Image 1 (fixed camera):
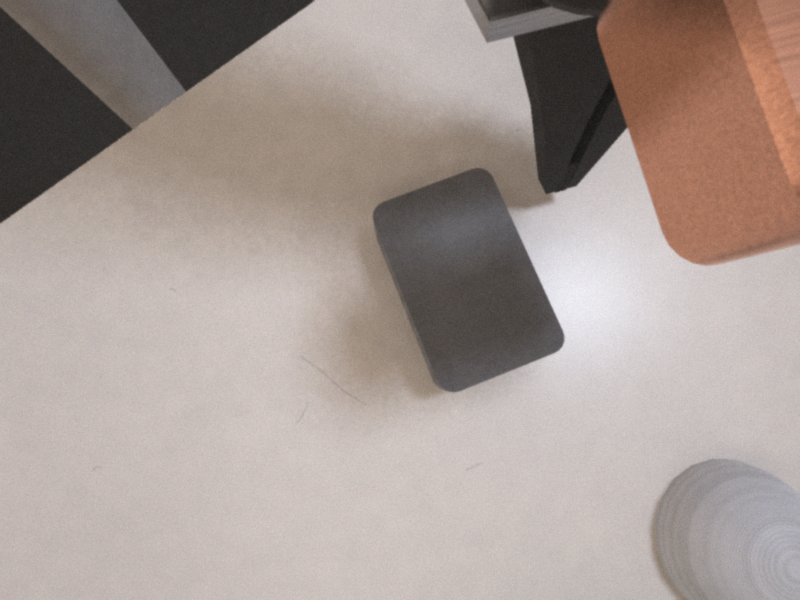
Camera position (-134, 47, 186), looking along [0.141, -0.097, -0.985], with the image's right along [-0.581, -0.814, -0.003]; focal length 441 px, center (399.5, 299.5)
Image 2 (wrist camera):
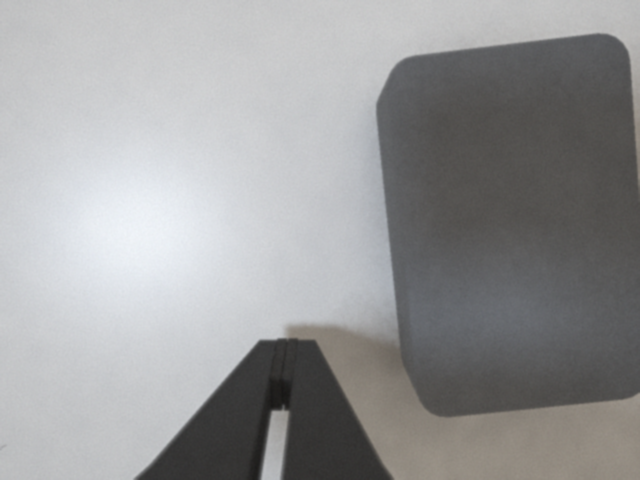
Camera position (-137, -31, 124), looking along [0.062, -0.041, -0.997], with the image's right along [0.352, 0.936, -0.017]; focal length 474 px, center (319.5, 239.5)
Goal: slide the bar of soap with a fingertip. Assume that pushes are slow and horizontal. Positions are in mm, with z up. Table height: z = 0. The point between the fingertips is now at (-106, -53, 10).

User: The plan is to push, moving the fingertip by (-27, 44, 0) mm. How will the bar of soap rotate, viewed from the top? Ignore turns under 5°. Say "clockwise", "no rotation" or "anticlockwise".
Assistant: clockwise

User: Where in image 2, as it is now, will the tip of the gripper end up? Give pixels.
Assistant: (420, 183)

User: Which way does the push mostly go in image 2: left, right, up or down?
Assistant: up

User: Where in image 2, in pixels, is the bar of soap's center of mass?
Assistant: (501, 228)
